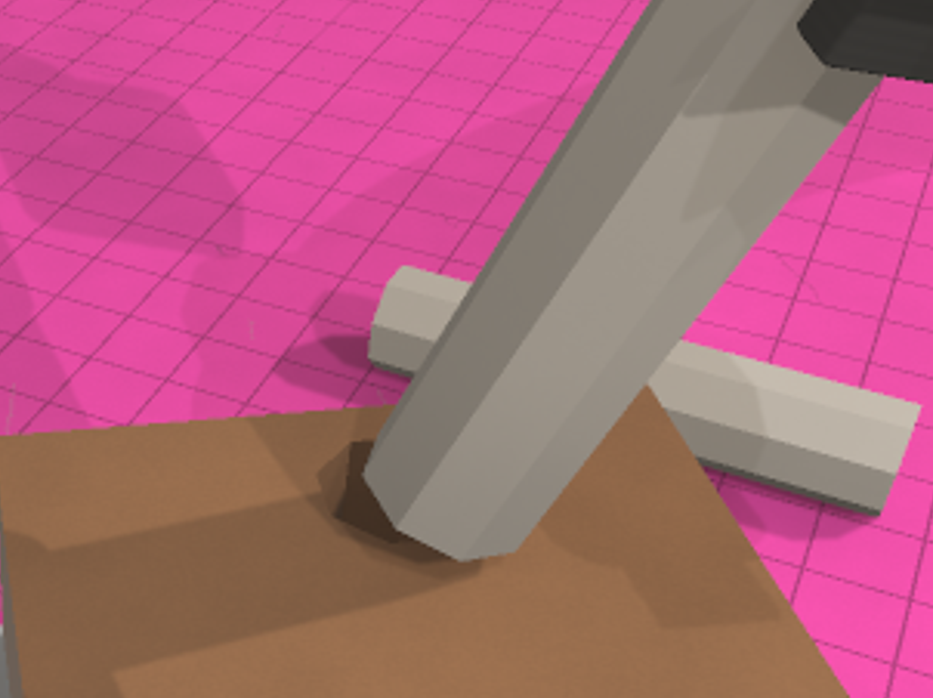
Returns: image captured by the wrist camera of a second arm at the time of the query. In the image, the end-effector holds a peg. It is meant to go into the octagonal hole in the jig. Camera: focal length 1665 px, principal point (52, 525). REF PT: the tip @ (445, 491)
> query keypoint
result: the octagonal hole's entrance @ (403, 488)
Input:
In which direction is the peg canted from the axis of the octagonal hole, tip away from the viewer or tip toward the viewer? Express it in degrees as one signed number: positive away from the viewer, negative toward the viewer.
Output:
4
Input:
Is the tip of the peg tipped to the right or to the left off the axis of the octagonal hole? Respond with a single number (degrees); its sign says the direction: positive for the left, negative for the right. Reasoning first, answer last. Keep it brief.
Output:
Tip at (445, 491)
50 mm back along its center line: (651, 196)
If it were straight, that would be at (503, 143)
The difference has a component of 154.1 px to the right
At about 9.42 px/mm, that's 154.1 / 9.42 = 16.4 mm
Its top leans asin(16.4 / 50) = 19° that way, so its tip points to the left
Answer: 19
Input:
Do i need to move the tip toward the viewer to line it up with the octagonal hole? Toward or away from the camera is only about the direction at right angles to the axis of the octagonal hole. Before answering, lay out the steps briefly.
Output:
Tip at (445, 491), octagonal hole at (403, 488)
Gap along the axis ≈ 7.5 mm
Pushed straight in, it lands at (438, 535)
Its miss has a component of 41.4 px toward the viewer
Scale that way ≈ 4.64 px/mm
Offset = 41.4 / 4.64 = 8.9 mm
Answer: No
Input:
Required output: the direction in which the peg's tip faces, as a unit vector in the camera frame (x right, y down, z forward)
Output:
[-0.28, 0.63, 0.73]
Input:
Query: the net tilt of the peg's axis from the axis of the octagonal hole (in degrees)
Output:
19
